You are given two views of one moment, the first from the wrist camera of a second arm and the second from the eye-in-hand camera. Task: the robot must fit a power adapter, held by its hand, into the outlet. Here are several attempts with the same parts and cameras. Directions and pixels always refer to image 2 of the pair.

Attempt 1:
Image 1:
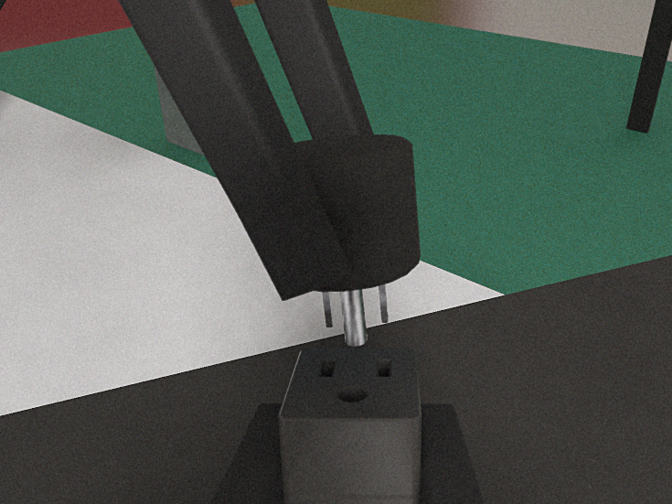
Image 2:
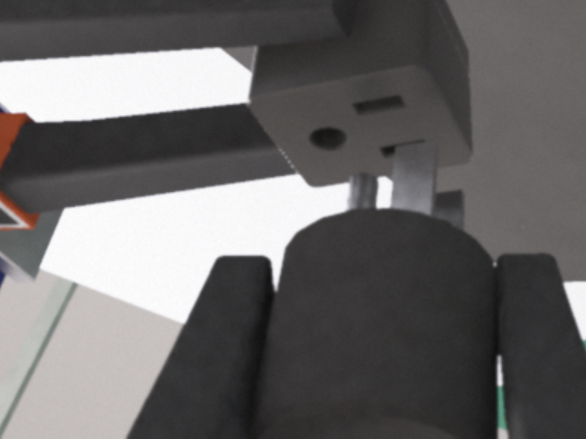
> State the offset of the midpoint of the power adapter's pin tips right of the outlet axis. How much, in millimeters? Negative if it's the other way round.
+6.1
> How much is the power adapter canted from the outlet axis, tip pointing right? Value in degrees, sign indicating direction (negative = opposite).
+4
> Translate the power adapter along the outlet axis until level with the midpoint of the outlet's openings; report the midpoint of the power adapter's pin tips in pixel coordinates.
(401, 127)
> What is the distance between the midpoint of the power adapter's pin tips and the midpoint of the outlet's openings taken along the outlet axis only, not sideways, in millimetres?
8.5

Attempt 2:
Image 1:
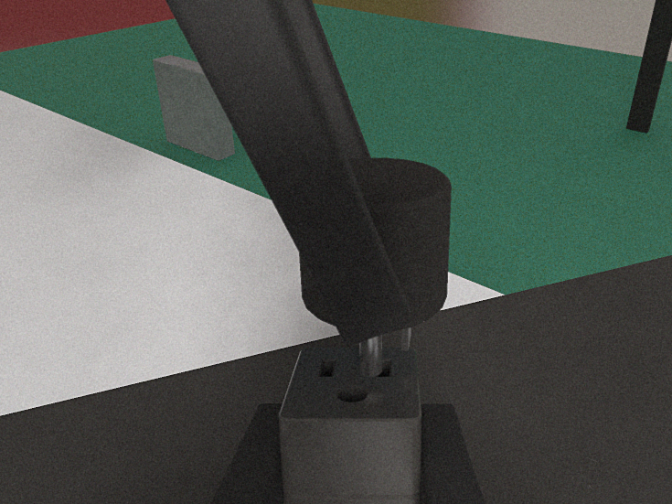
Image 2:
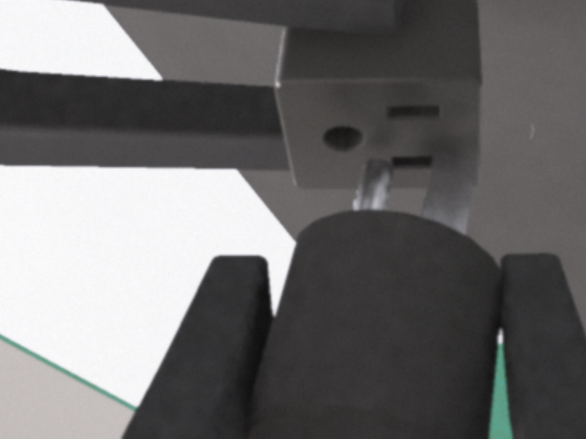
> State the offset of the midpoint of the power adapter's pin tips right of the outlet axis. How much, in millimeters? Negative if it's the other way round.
+5.4
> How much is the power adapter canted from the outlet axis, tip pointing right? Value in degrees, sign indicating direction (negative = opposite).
+9
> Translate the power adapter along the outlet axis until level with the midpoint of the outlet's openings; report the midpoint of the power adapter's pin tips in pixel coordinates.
(416, 155)
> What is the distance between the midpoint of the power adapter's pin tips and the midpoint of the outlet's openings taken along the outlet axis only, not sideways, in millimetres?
3.1

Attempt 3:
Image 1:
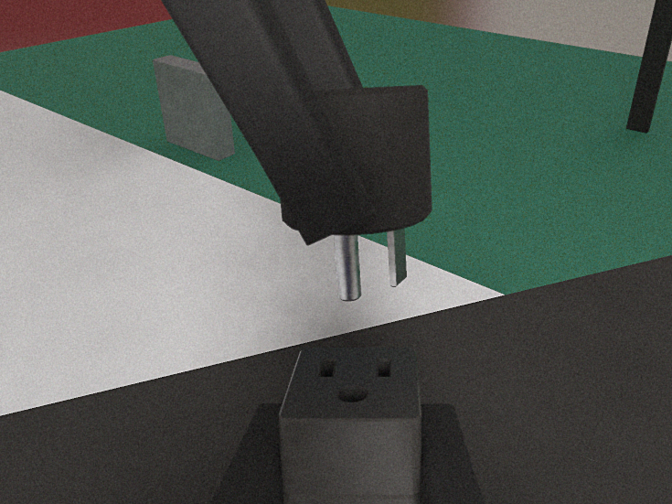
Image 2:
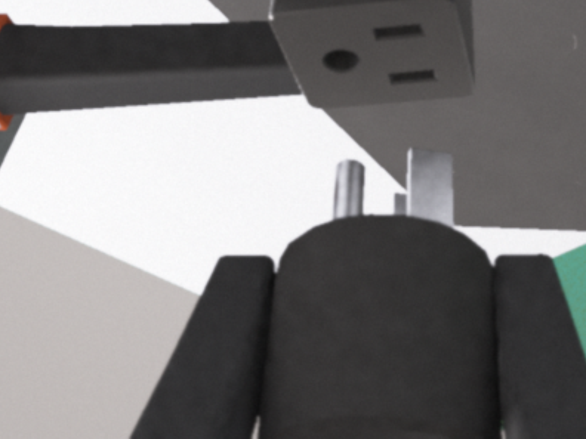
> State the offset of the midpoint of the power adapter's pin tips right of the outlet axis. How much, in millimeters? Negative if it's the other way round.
+2.8
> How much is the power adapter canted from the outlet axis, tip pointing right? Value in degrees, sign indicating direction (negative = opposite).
0
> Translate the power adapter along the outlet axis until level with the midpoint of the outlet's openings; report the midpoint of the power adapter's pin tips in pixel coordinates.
(392, 63)
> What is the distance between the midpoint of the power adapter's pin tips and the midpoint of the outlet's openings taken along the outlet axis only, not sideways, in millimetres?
19.9

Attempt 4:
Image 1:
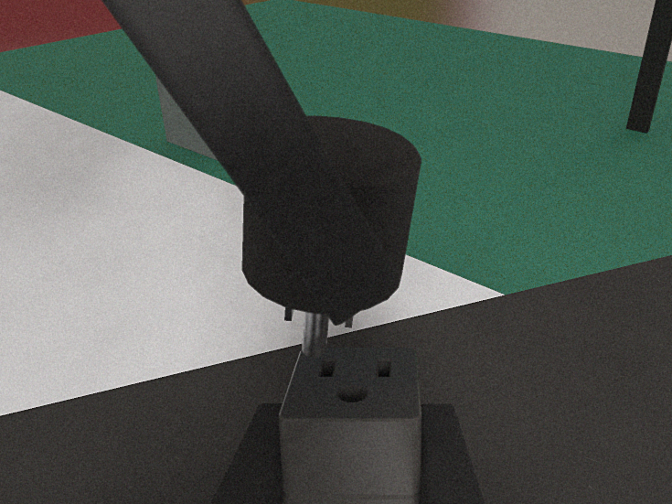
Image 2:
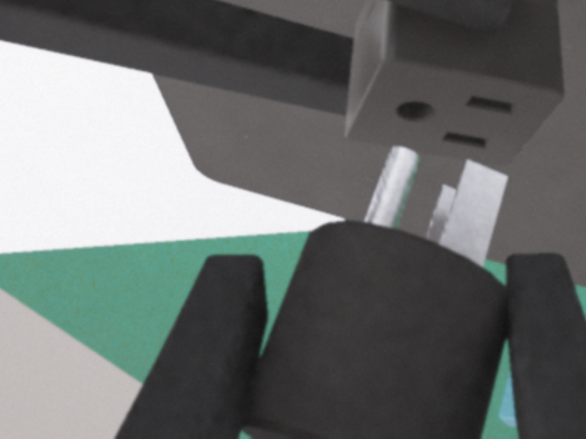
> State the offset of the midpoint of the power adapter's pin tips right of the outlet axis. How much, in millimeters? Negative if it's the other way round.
-1.0
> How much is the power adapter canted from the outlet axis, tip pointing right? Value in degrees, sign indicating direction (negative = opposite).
+16
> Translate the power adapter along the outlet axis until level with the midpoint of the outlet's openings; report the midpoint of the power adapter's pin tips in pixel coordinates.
(444, 93)
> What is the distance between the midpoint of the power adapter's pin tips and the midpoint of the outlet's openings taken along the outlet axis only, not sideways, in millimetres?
12.7

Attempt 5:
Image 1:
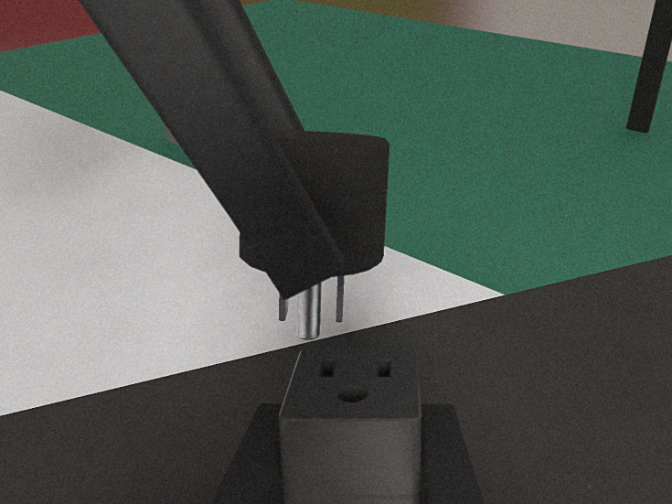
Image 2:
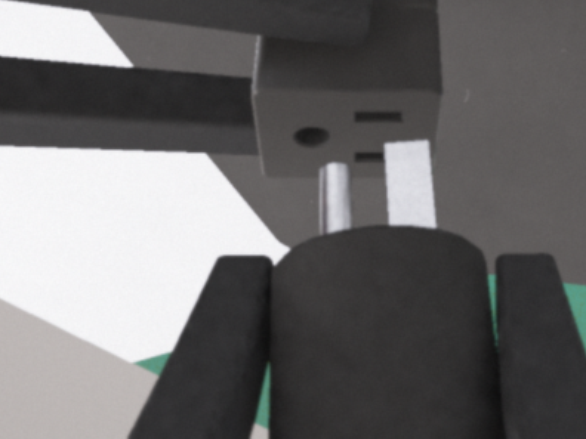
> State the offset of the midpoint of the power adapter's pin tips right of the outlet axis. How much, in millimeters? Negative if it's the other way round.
+4.2
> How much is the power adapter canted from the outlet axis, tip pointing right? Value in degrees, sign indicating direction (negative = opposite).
-3
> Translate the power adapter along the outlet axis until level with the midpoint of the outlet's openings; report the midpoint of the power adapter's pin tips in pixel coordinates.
(374, 105)
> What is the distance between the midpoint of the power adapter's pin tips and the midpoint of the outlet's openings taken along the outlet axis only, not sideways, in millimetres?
10.5
